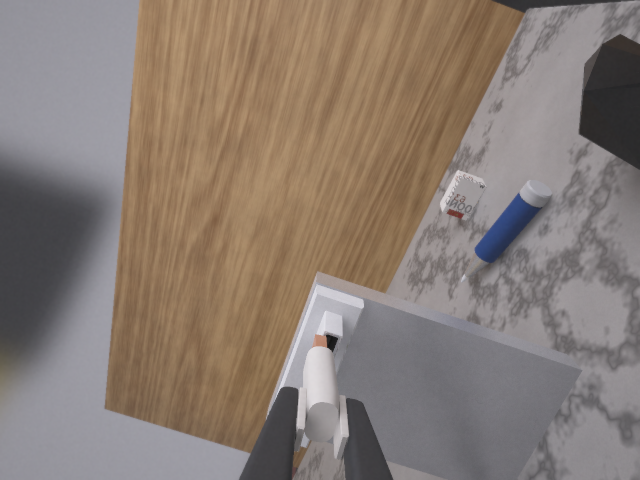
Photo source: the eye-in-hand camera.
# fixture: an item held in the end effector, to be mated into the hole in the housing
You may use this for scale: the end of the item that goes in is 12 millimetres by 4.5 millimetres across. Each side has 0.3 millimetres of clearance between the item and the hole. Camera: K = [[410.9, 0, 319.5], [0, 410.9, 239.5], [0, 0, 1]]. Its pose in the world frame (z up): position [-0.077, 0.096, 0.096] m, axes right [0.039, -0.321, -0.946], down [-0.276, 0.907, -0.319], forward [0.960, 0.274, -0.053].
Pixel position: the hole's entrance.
(327, 349)
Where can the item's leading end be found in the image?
(317, 348)
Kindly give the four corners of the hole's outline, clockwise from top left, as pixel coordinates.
(326, 333), (338, 337), (328, 364), (316, 360)
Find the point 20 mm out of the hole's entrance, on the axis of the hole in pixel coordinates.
(326, 379)
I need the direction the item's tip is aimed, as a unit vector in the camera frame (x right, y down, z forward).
[-0.03, -0.22, 0.97]
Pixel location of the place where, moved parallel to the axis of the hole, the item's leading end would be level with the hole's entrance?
(317, 345)
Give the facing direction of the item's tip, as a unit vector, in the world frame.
[1.00, 0.08, 0.05]
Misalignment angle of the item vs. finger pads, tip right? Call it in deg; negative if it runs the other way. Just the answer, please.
-1
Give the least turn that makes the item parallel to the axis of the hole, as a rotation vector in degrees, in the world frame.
[0, 3, -4]
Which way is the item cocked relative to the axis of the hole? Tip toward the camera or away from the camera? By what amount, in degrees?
3° away
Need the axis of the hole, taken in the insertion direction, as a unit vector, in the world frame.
[1.00, 0.00, 0.00]
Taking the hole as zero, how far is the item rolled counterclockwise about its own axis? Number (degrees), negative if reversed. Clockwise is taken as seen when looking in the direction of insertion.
+6
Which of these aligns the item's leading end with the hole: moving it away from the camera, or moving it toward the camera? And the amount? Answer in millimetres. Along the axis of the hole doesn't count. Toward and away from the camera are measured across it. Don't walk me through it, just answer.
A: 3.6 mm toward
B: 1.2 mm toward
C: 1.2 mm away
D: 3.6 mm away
C
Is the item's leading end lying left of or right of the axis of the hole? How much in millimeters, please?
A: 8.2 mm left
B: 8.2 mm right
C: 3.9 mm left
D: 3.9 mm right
C
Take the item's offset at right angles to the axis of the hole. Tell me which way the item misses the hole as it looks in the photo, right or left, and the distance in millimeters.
Left, 3.9 millimeters
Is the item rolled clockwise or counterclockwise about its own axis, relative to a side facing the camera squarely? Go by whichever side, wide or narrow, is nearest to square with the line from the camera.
clockwise
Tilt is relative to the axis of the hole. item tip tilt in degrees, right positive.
-4
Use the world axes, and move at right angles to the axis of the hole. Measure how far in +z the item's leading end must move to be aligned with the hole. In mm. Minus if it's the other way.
-4.1
